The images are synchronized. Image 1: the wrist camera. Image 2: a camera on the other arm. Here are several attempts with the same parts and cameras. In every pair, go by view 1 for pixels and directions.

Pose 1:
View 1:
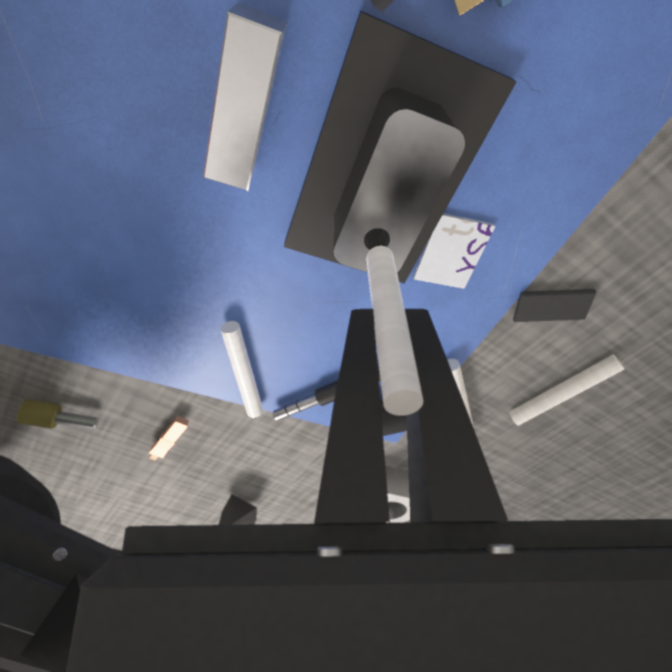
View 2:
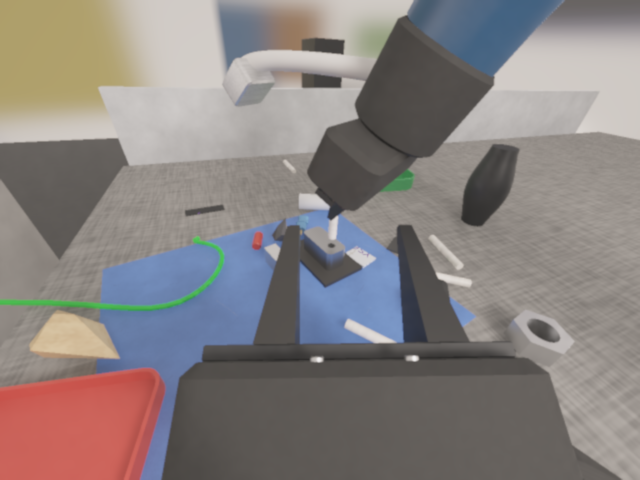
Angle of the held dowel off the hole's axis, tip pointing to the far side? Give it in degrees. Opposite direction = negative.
0

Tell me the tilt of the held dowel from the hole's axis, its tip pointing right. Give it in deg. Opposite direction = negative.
0

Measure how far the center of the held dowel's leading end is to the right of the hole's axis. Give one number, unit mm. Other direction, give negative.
0.0

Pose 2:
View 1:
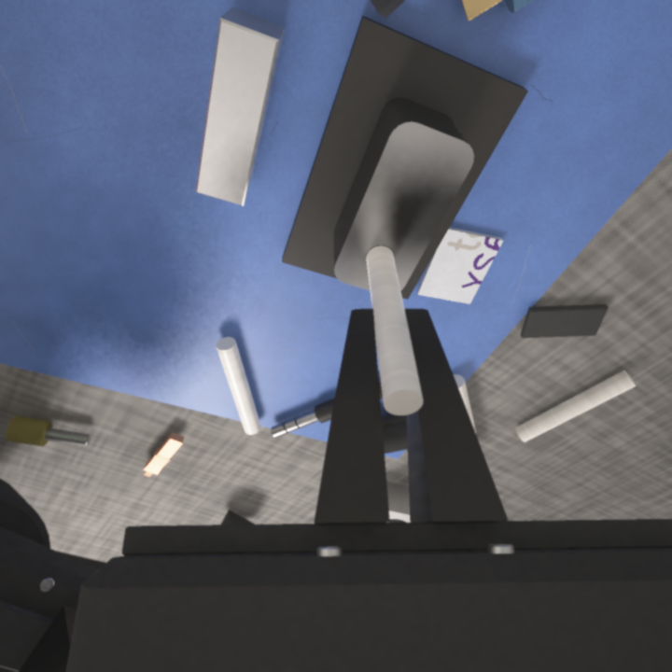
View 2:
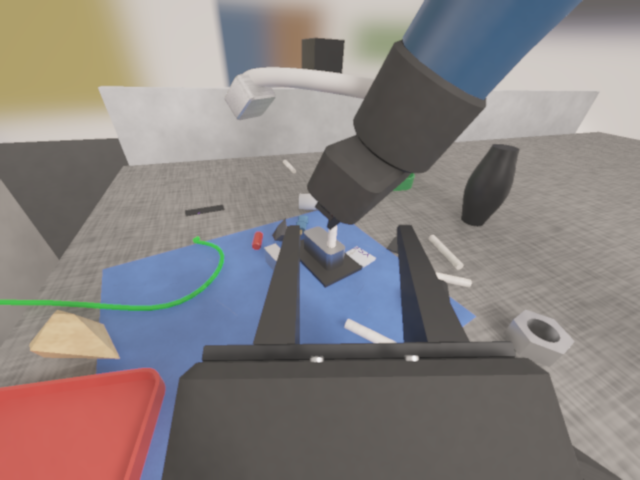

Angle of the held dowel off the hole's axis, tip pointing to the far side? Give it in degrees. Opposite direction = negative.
0

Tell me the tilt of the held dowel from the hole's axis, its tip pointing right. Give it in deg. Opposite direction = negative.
0

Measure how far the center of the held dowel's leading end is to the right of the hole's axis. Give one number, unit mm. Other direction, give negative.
0.0

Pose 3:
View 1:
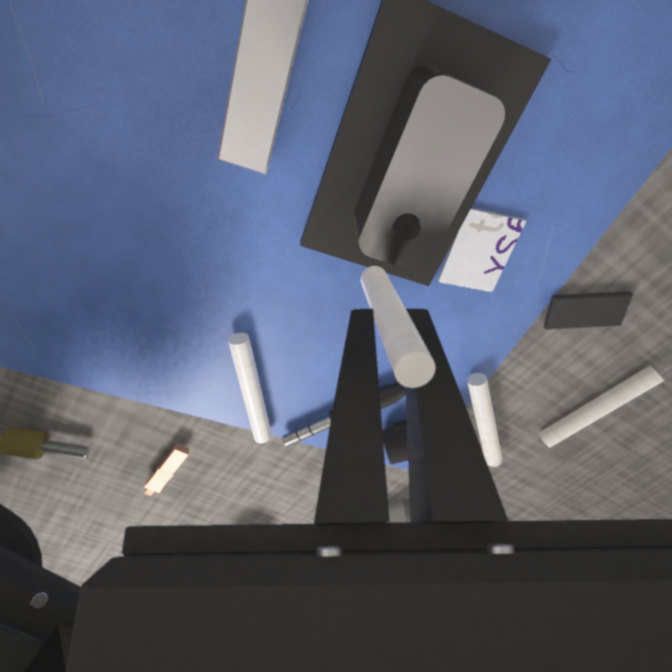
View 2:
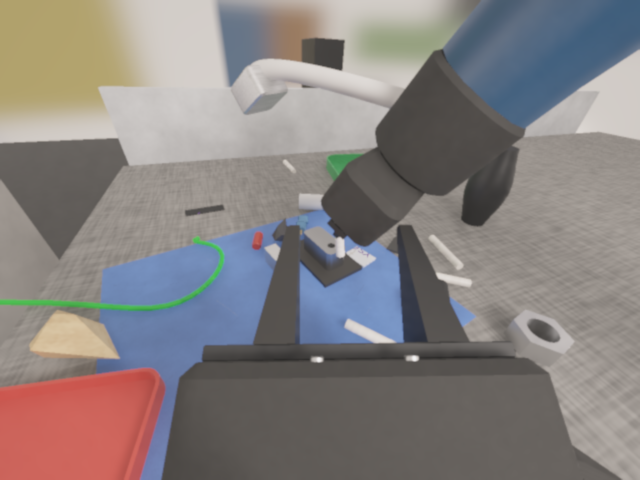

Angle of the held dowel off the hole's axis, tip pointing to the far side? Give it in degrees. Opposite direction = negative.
9

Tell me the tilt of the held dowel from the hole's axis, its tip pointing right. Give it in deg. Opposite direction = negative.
-5

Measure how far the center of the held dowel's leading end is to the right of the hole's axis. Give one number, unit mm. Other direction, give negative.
-15.0

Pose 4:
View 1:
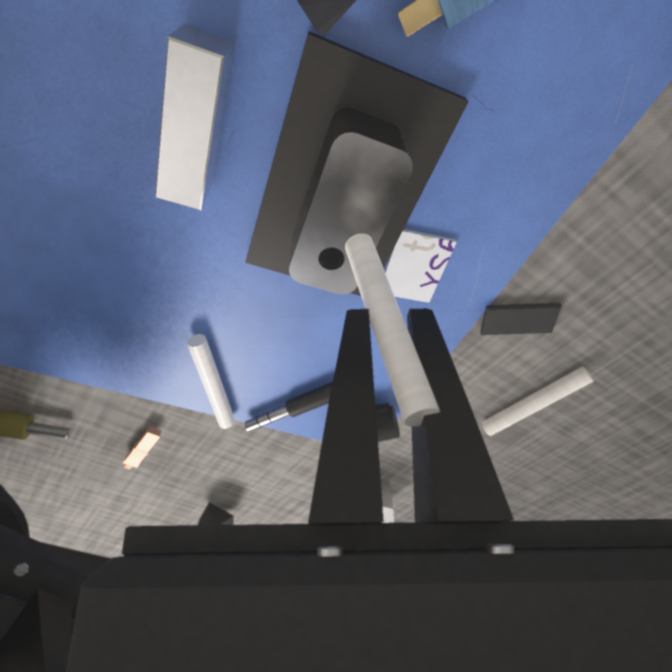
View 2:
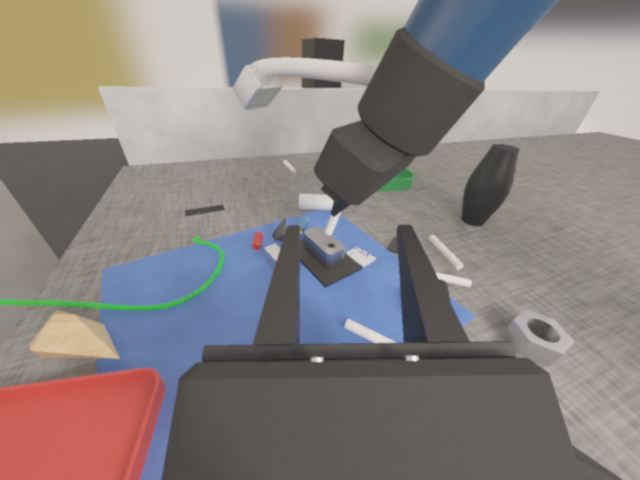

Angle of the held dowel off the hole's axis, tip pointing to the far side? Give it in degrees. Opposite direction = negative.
-13

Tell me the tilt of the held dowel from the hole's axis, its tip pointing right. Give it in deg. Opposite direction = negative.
-11

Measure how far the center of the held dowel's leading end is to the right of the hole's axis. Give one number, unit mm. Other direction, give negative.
9.3

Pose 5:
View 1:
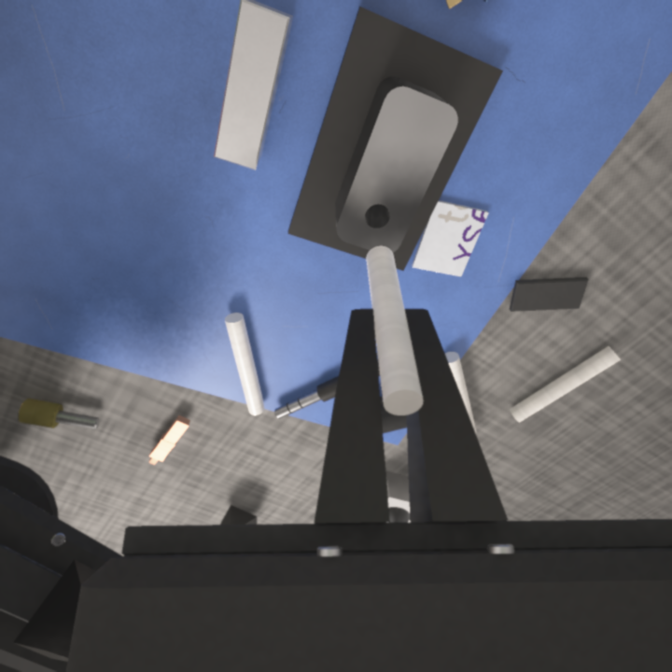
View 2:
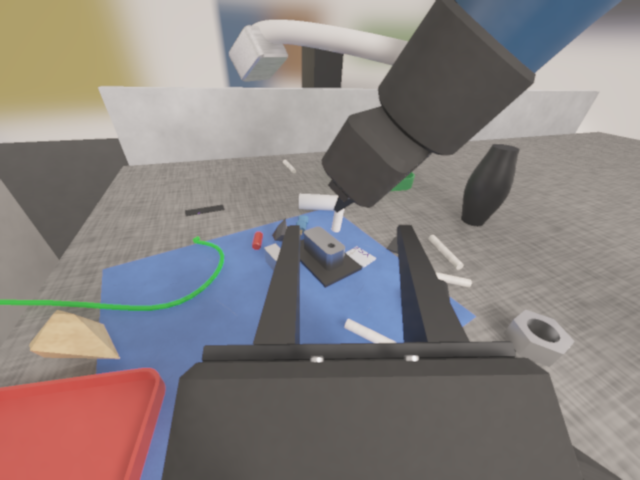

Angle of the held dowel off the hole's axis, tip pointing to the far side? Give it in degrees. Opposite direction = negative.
-5

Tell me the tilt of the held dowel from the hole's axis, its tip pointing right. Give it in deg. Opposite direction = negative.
2

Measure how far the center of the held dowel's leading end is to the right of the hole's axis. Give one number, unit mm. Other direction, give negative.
-2.6

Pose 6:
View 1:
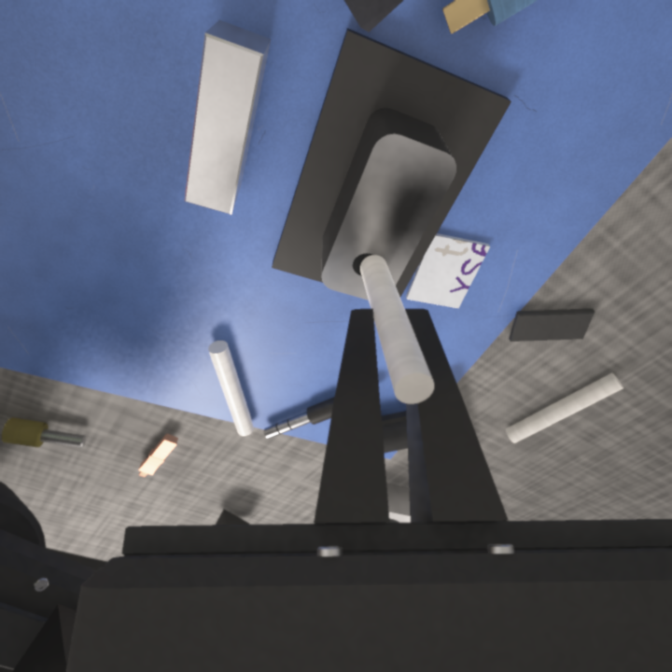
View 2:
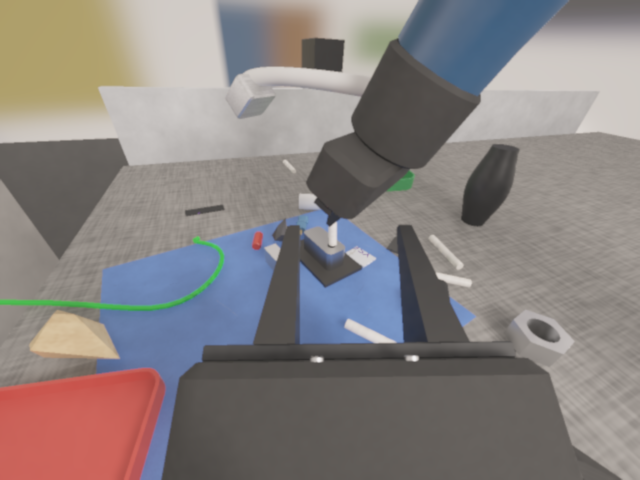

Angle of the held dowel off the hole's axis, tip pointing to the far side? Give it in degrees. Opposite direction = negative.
7

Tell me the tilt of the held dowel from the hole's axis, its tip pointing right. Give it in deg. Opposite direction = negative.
-5

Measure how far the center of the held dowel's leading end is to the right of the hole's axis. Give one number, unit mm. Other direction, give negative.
2.3
